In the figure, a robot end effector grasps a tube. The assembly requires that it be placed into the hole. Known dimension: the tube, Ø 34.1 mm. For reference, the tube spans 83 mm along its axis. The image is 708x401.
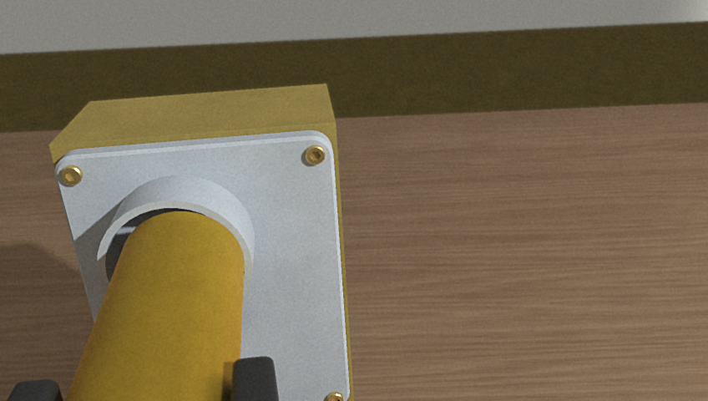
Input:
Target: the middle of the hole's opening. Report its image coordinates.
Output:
[176, 269]

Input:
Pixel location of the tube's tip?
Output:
[183, 264]

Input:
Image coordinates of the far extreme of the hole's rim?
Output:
[161, 323]

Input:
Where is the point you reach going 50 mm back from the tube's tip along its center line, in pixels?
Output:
[158, 388]

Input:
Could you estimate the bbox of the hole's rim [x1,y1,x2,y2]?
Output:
[105, 208, 244, 325]

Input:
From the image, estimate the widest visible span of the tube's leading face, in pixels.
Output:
123 px

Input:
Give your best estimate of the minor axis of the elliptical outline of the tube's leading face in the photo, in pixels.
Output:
102 px

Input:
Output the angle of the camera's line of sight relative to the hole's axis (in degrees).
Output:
32 deg

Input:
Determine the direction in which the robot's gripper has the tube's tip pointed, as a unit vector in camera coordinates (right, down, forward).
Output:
[-0.13, -0.44, 0.89]

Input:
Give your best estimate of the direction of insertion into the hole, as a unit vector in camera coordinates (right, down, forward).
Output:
[-0.11, -0.42, 0.90]

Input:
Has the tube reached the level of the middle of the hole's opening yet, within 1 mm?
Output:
Yes

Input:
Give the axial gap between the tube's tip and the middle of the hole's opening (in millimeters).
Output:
0.7 mm

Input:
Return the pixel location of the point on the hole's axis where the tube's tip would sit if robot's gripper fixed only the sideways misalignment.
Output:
[175, 270]

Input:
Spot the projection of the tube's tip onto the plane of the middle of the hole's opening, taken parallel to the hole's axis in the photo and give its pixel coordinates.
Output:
[184, 263]

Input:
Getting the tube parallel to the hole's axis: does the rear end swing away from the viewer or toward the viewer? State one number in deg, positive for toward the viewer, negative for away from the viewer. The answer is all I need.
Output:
1

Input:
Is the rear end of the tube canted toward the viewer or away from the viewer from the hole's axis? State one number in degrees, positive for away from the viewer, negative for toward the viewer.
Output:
1

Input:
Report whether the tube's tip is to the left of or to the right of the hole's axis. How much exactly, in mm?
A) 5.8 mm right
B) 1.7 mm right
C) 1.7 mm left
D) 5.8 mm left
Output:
B

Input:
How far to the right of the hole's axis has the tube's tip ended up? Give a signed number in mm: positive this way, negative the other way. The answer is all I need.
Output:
1.7

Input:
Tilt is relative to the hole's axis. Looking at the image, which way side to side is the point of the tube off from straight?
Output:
Left

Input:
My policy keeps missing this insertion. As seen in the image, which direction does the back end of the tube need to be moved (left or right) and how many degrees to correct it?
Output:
Left, 2 degrees

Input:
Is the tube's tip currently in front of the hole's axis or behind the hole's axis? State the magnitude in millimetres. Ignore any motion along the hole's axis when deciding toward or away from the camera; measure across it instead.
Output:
In front, 2.4 mm
